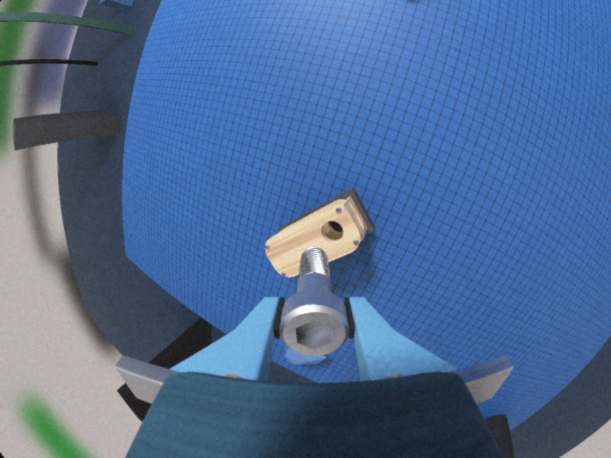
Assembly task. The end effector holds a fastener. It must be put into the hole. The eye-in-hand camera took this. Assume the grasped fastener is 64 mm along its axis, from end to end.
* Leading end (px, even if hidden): (314, 258)
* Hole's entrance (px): (332, 231)
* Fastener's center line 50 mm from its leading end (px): (314, 311)
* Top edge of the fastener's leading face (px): (314, 247)
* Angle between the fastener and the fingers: 0.0 degrees
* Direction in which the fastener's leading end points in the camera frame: [0.00, -0.30, 0.95]
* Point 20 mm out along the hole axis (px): (324, 241)
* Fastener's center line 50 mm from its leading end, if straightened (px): (275, 307)
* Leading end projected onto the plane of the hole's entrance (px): (331, 236)
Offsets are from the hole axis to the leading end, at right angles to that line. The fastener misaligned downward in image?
Yes
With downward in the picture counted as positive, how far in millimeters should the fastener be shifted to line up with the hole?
-3 mm
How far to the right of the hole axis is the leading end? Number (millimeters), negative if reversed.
0
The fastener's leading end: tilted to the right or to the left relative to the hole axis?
Left
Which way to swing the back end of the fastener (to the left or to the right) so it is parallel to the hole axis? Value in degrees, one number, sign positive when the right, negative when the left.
-18.4
